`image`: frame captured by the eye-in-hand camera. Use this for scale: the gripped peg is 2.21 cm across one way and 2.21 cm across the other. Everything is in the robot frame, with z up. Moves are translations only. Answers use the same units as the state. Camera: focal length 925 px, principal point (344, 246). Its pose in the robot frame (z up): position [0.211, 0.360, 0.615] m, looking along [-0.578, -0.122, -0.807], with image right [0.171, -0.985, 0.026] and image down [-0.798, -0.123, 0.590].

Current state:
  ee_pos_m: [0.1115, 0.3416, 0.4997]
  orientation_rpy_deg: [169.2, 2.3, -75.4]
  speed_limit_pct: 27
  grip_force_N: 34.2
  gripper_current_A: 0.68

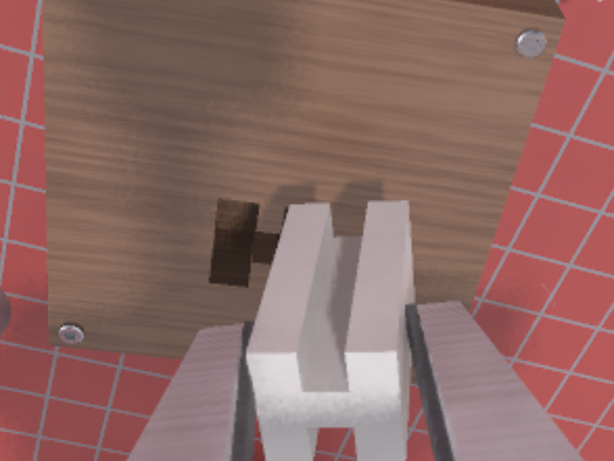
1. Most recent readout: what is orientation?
[169.2, 2.3, -75.4]
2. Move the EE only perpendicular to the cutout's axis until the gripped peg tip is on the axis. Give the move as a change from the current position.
[-0.0210, 0.0155, 0.0000]
